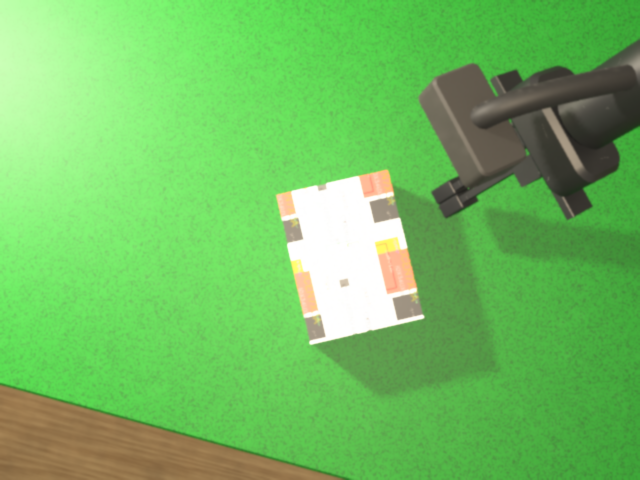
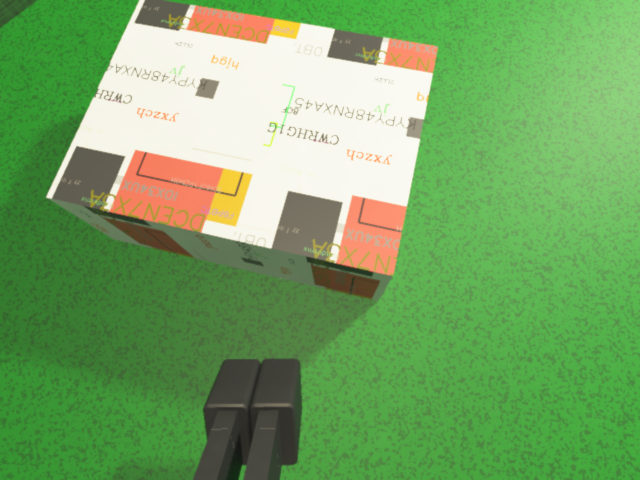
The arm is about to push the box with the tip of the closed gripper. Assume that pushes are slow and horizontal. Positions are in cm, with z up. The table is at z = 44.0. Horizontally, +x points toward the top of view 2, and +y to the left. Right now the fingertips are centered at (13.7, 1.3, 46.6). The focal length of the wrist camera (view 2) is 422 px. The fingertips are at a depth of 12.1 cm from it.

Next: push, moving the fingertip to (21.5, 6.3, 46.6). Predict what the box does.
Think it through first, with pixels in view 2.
The push goes from (263, 385) to (129, 148).
In view 2, it goes mostly up.
The center of mass is at (261, 151). Projected to the push's height, it's at (259, 142).
The push's line passes left of the center of mass.
Pushing up, left of the center of mass, turns it clockwise.
Answer: It slides, and turns clockwise by about 30° (seen from above).
